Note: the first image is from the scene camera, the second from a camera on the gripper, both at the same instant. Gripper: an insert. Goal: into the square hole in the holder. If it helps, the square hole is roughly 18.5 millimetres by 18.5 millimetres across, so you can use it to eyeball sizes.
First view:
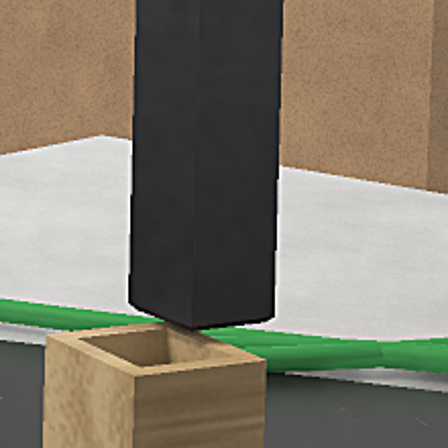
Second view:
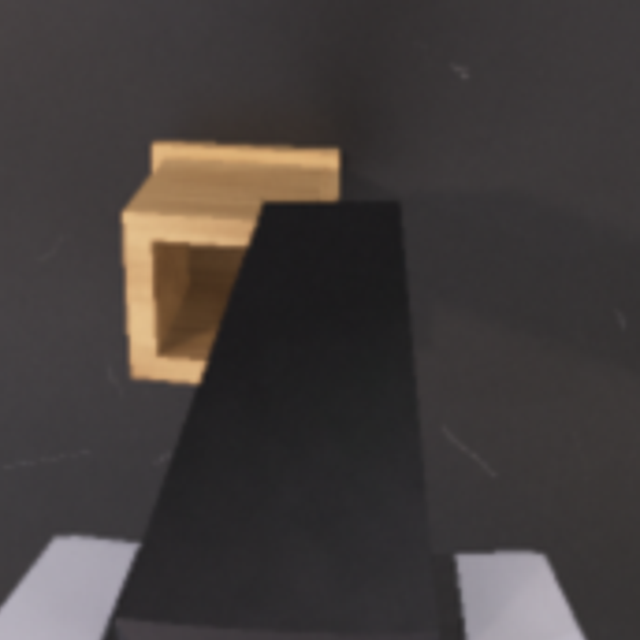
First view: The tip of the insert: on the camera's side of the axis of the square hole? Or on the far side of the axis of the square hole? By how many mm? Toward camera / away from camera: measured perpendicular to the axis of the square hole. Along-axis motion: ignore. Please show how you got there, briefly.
The first view: tip at x=200, y=316, square hole at x=154, y=347
The second view: tip at x=332, y=260, square hole at x=219, y=305
Let g be the gap along the axis, d the offset away from the first view's camera, and s the offset to the right in the first view
s ≈ 7.5 mm
In the first view it looks 5.8 mm out along the axis: 0.96 g + 0.26 d = 5.8
In the second view it looks -10.8 mm out along the axis: 0.46 g - 0.85 d + 0.27 s = -10.8
Solving: g = 1.7 mm, d = 16.0 mm
Answer: 16.0 mm to the far side
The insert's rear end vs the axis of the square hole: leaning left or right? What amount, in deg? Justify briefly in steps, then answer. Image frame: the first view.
Tip at x=200, y=316
50 mm back along its center line: x=208, y=30
If it were straight, that would be at x=209, y=31
The difference has a component of 1.5 px left
At about 5.93 px/mm, that's 1.5 / 5.93 = 0.3 mm
Its rear end leans asin(0.3 / 50) = 0° that way
Answer: 0 degrees
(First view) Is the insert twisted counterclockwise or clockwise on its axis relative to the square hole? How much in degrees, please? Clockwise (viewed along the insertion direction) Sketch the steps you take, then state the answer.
Across its tip, its midline runs from x=164, y=320 to x=235, y=312
Matched to the square hole, that would run from x=163, y=320 to x=236, y=312
So it's rolled about 1° counterclockwise
Answer: 1 degree counterclockwise
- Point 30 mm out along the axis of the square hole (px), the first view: x=159, y=169
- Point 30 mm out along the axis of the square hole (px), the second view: x=178, y=416
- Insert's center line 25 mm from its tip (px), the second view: x=323, y=344
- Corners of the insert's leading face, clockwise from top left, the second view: x=273, y=205, x=391, y=206, x=391, y=312, x=276, y=310
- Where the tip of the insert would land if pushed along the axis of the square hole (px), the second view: x=333, y=255
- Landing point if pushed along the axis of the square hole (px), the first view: x=200, y=325
